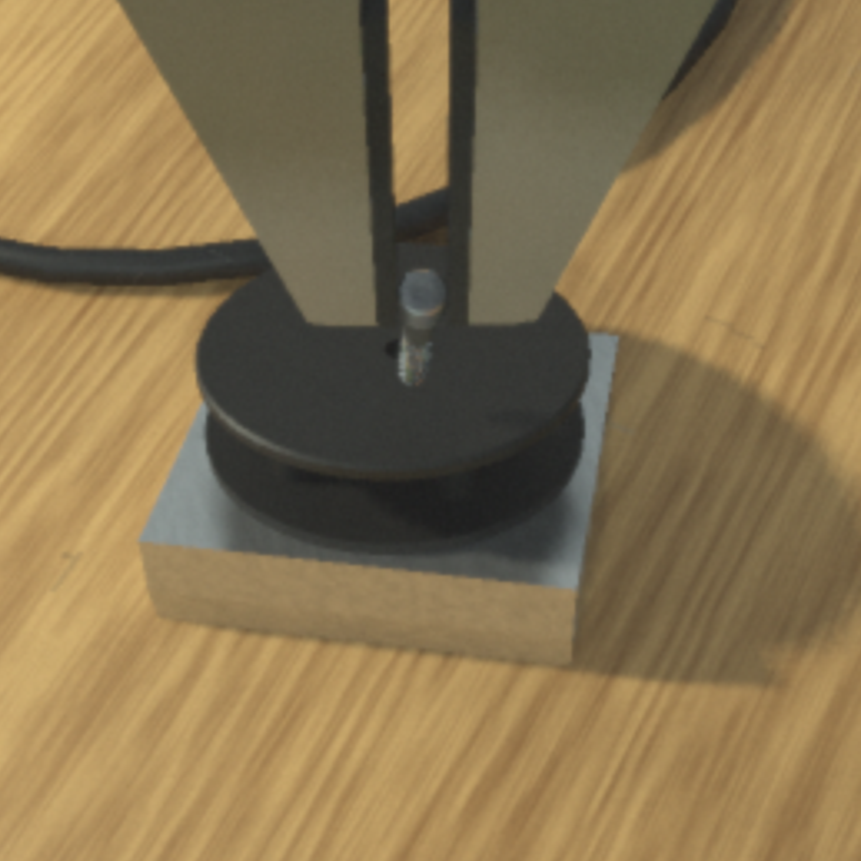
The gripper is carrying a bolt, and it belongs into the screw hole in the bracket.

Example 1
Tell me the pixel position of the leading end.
(412, 371)

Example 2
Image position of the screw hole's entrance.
(403, 349)

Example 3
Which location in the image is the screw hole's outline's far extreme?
(403, 338)

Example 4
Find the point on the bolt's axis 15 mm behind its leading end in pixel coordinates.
(421, 301)

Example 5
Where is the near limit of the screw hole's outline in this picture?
(403, 360)

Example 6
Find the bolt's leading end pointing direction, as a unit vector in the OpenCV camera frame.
[-0.07, 0.18, 0.98]

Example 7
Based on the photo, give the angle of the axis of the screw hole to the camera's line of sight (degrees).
57°

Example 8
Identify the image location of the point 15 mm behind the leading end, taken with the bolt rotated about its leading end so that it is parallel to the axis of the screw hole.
(410, 236)

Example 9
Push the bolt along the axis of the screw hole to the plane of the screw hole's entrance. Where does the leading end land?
(413, 411)

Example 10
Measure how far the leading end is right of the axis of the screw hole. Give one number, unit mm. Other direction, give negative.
+1

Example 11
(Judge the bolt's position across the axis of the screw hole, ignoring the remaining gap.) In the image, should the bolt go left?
Yes

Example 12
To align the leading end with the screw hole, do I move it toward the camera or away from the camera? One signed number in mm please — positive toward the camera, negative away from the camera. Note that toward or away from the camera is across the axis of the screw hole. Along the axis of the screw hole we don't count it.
-11

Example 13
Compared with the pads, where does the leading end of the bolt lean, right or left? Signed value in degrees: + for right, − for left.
-4

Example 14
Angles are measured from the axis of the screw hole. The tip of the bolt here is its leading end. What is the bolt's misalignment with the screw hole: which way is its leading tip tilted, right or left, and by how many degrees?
Left, 4 degrees

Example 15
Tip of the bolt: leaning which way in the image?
Left

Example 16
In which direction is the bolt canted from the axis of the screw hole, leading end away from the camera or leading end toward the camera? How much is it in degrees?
away, 31°
